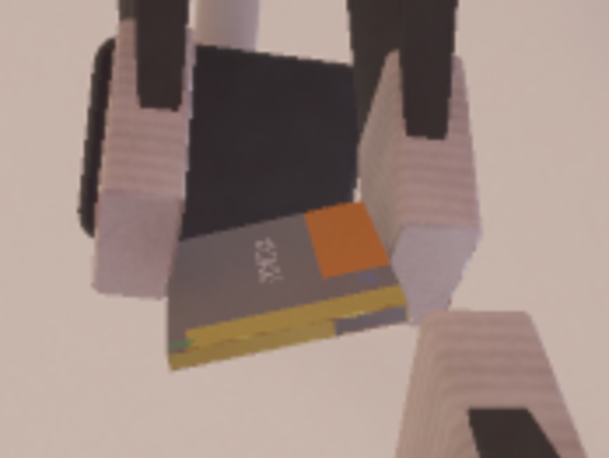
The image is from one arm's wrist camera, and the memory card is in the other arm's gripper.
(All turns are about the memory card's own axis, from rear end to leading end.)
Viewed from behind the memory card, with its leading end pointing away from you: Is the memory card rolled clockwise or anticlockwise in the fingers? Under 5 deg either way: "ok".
clockwise
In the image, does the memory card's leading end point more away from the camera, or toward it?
toward
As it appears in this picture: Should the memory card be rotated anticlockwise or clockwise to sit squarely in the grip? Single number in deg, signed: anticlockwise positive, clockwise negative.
-20
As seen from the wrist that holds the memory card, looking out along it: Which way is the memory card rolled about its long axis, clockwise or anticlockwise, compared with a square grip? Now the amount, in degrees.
clockwise, 20 deg
